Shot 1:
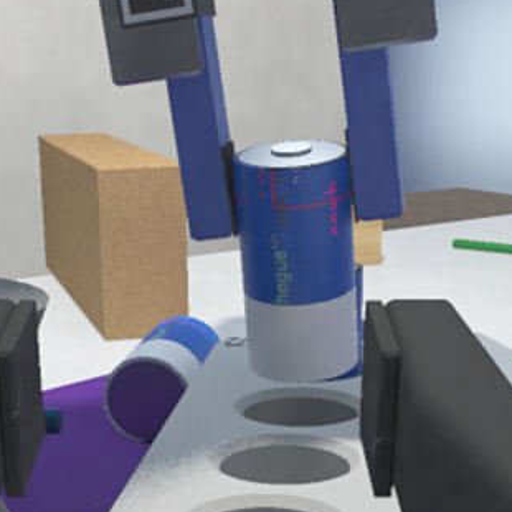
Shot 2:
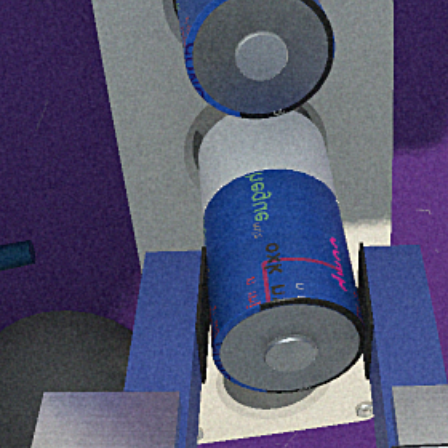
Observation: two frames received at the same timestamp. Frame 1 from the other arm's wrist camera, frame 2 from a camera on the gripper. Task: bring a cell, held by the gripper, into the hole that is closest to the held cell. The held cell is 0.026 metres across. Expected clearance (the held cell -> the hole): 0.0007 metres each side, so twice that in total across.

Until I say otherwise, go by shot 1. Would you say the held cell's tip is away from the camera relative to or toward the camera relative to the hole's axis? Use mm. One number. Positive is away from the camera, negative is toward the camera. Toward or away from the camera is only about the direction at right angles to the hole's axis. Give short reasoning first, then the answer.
Shot 1: tip at (303, 361), hole at (300, 406)
Shot 2: tip at (261, 155), hole at (256, 150)
Let g be the gap along the axis, d the offset away from shot 1's camera, and s the offset to the right in shot 1
s ≈ 0.7 mm
In shot 1 it looks 10.6 mm out along the axis: 0.95 g + 0.3 d = 10.6
In shot 2 it looks 1.2 mm out along the axis: 0.54 g - 0.84 d + 0.04 s = 1.2
Solving: g = 9.6 mm, d = 4.8 mm
Answer: 4.8
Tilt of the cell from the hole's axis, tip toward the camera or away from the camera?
away
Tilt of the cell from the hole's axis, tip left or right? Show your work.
Tip at (303, 361)
50 mm back along its center line: (291, 153)
If it were straight, that would be at (304, 147)
The difference has a component of 12.9 px left
At about 4.49 px/mm, that's 12.9 / 4.49 = 2.9 mm
Its tail end leans asin(2.9 / 50) = 3° that way, so its tip points right
Answer: right
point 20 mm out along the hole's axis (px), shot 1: (300, 323)
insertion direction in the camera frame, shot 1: [0.01, 0.96, 0.29]
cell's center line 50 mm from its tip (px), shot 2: (290, 350)
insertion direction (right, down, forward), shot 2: [-0.09, -0.61, 0.79]
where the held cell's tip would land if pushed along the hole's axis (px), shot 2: (255, 131)
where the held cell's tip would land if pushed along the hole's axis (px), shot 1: (303, 400)
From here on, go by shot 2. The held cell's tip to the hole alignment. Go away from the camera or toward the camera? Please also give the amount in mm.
away, 4.7 mm
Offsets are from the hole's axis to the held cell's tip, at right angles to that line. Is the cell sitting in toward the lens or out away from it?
in
